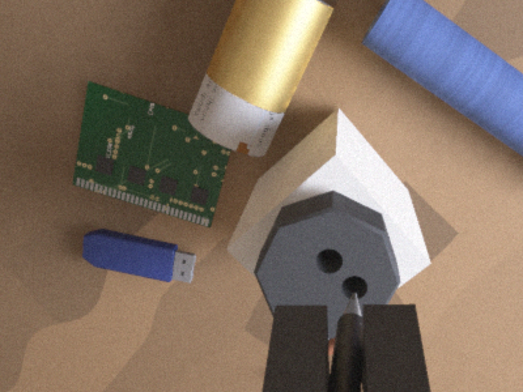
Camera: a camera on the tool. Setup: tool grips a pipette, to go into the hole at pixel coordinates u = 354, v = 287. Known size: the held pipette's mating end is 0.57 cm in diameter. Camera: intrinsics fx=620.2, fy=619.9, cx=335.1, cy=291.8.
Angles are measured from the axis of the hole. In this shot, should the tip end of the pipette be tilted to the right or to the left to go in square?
It should be tilted to the left.
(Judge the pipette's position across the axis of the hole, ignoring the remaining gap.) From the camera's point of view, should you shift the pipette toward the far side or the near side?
The far side
